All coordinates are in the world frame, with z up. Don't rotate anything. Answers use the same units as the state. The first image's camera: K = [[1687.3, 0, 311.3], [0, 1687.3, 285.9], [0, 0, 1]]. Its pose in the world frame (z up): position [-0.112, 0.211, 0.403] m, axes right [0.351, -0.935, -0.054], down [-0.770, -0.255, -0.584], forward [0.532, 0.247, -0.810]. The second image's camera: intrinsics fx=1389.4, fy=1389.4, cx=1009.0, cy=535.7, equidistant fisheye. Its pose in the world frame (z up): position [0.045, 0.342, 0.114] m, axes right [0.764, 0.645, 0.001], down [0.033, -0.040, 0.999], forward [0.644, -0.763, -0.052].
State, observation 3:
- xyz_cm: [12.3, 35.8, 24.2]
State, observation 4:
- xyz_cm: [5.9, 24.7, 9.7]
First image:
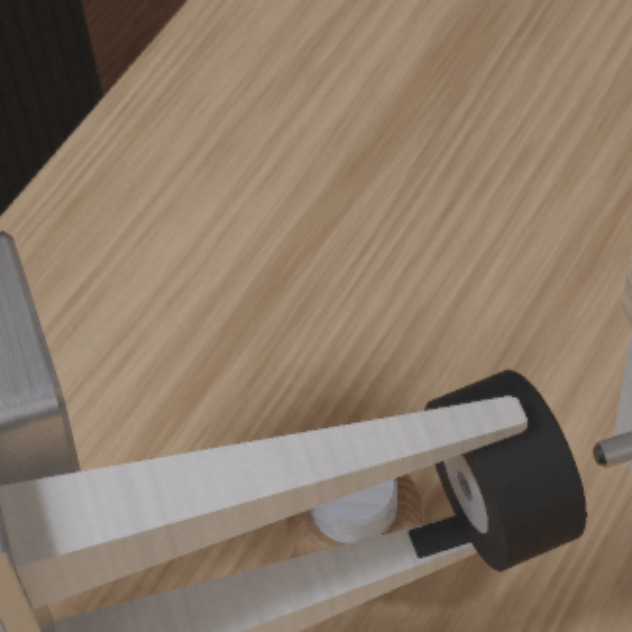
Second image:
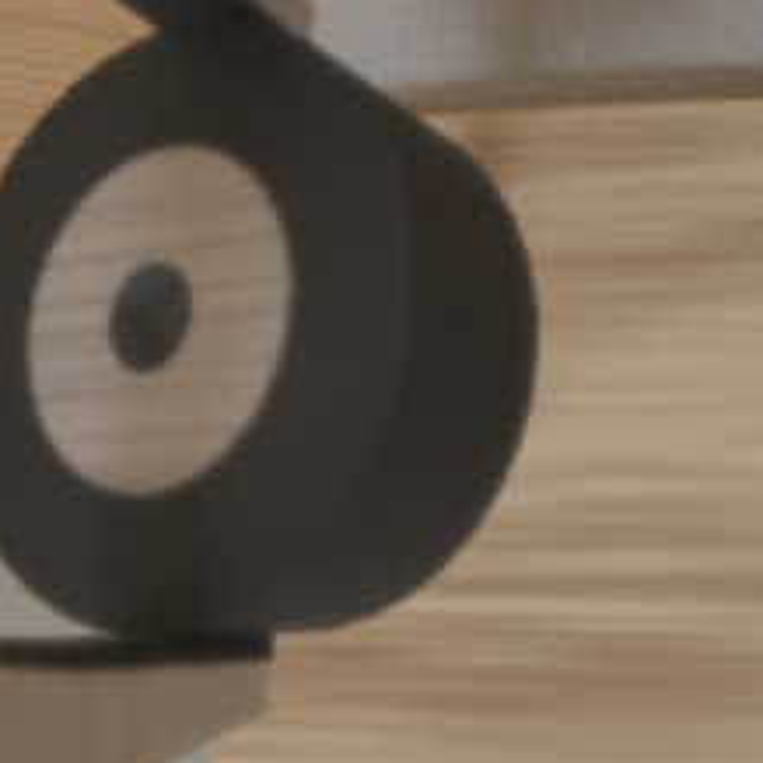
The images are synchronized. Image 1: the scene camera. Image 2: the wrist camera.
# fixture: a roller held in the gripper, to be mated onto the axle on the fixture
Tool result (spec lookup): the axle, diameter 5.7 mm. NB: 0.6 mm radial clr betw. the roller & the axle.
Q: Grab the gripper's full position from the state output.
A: [5.9, 24.7, 9.7]
